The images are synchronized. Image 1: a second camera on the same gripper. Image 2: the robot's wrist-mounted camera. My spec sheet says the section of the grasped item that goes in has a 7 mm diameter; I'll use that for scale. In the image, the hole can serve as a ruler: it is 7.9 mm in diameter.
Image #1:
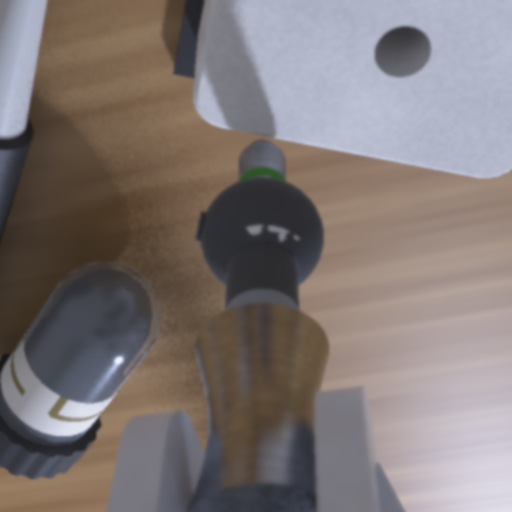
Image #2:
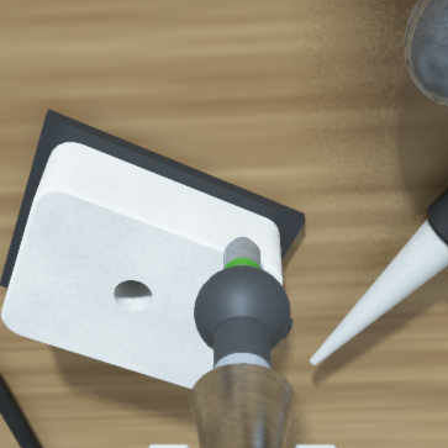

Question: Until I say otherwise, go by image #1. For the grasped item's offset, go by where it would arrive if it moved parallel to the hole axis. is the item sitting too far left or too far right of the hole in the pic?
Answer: too far left
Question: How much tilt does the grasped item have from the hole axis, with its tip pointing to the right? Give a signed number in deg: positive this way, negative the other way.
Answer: 0
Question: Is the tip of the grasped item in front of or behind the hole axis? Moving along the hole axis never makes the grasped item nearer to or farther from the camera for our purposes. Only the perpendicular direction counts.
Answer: behind
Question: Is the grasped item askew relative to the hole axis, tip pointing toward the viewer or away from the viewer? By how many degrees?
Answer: 0 degrees
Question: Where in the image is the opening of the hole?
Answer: (402, 52)
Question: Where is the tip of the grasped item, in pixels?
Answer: (262, 151)
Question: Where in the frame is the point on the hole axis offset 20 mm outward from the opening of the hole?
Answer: (419, 134)
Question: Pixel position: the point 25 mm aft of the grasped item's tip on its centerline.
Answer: (262, 261)
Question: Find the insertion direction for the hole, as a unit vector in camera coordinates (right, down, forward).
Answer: [0.00, -0.71, 0.70]
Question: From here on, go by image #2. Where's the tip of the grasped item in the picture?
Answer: (242, 246)
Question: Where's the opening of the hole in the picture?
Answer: (133, 295)
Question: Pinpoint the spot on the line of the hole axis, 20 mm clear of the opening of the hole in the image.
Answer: (121, 362)
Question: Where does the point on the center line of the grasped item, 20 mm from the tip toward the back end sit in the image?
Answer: (242, 312)
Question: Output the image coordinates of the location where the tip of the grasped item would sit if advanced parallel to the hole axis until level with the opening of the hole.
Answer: (242, 245)
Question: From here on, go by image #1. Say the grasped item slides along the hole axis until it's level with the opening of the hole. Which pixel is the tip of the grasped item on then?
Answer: (262, 150)
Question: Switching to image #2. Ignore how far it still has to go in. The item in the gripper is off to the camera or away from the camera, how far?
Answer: To the camera, 14.8 mm.
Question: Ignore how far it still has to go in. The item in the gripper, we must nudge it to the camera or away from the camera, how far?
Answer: Away from the camera, 14.8 mm.
